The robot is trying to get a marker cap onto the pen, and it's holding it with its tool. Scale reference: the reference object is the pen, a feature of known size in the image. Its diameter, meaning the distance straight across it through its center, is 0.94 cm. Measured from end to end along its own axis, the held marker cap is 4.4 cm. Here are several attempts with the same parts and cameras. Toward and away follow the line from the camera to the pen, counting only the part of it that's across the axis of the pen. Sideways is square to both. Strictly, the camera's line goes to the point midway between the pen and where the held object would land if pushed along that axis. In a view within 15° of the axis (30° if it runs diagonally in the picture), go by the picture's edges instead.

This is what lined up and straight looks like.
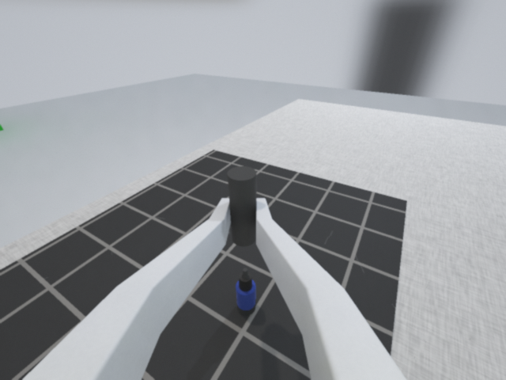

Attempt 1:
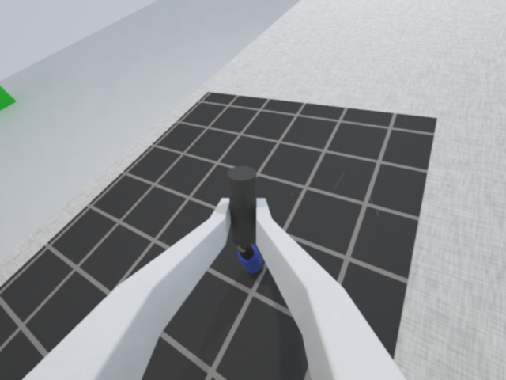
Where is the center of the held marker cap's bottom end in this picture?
(244, 237)
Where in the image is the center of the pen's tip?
(241, 241)
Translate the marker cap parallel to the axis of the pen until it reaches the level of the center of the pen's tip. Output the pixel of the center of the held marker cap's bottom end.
(246, 243)
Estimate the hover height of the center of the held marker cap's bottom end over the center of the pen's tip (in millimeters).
7.5

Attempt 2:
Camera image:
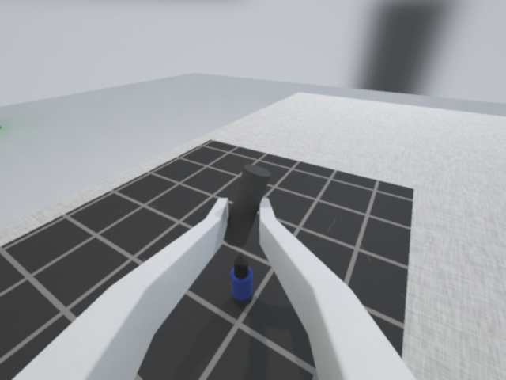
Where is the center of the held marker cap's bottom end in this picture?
(234, 239)
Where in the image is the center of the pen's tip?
(240, 253)
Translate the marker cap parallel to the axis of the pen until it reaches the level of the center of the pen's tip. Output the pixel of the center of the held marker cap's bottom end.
(235, 250)
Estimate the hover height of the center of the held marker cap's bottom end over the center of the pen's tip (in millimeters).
9.8

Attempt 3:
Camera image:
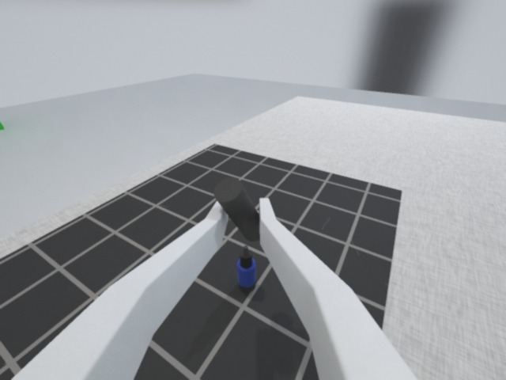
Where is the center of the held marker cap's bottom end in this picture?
(254, 230)
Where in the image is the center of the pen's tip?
(245, 246)
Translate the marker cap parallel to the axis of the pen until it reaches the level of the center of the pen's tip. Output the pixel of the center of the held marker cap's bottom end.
(254, 257)
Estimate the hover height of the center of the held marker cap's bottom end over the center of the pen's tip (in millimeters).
23.8
